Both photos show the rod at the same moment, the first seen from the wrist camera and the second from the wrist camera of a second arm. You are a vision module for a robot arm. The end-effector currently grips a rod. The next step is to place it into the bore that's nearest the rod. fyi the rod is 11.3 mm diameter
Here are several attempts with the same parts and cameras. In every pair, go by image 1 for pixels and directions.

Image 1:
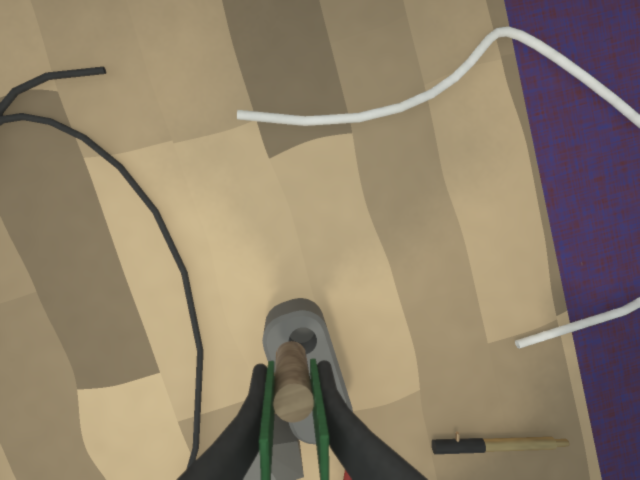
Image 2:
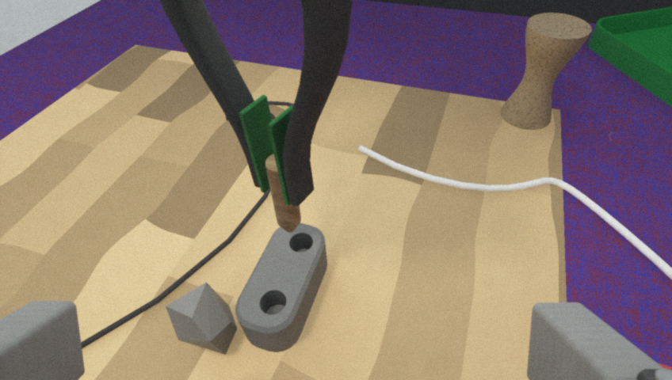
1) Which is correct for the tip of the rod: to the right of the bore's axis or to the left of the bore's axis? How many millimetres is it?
left, 5 mm

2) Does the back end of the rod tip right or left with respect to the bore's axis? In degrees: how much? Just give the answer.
right, 1°

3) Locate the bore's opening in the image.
(302, 341)

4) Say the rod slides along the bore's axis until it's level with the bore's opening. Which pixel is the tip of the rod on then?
(290, 342)

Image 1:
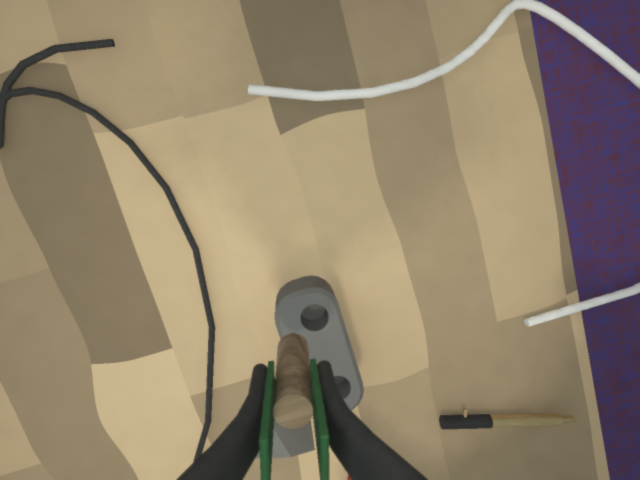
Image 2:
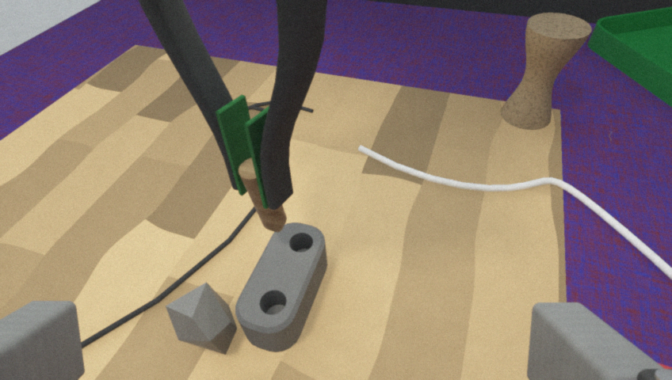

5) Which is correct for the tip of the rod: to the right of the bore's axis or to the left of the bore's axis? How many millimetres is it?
left, 9 mm

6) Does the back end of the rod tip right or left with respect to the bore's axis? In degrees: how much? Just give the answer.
left, 1°

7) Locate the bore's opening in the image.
(314, 317)

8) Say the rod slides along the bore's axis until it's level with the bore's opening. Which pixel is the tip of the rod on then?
(292, 329)

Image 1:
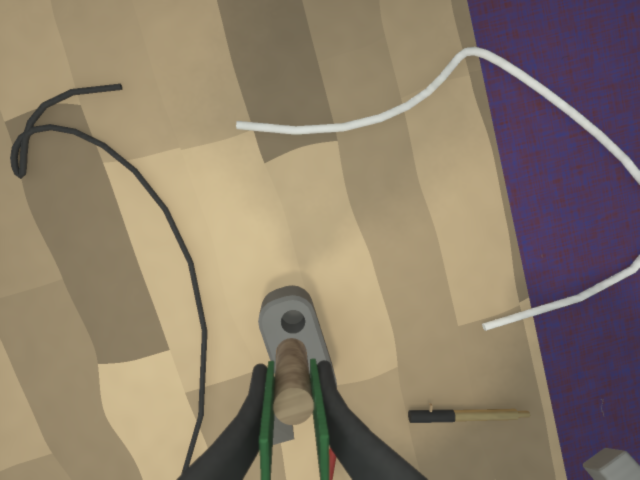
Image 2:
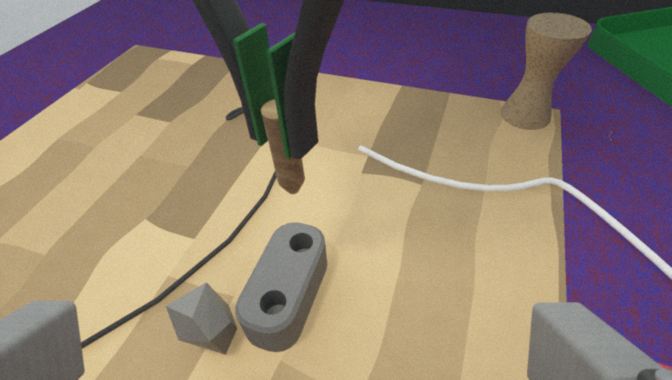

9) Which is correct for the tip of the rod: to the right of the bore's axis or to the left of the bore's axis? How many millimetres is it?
left, 1 mm

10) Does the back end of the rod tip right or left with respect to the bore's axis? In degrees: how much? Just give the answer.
0°

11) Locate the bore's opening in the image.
(293, 321)

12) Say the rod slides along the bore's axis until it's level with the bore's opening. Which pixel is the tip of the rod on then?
(290, 317)

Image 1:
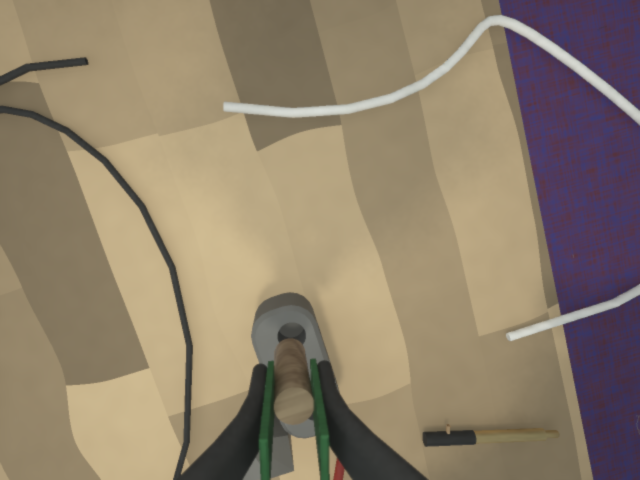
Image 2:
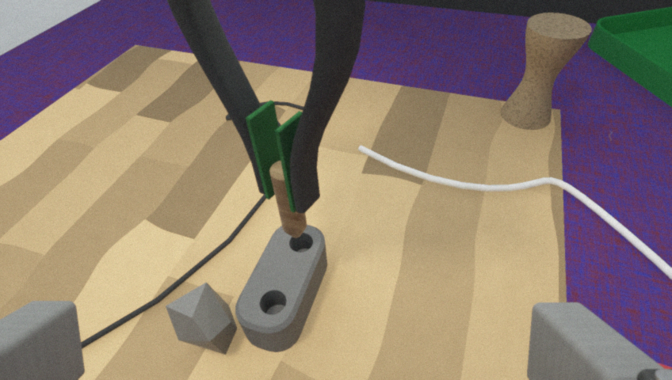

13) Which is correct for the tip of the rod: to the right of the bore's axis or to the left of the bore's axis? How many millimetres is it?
left, 1 mm

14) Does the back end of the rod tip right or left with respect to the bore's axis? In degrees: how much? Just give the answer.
right, 1°

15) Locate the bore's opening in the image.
(291, 336)

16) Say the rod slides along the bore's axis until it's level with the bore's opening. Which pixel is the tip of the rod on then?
(288, 338)
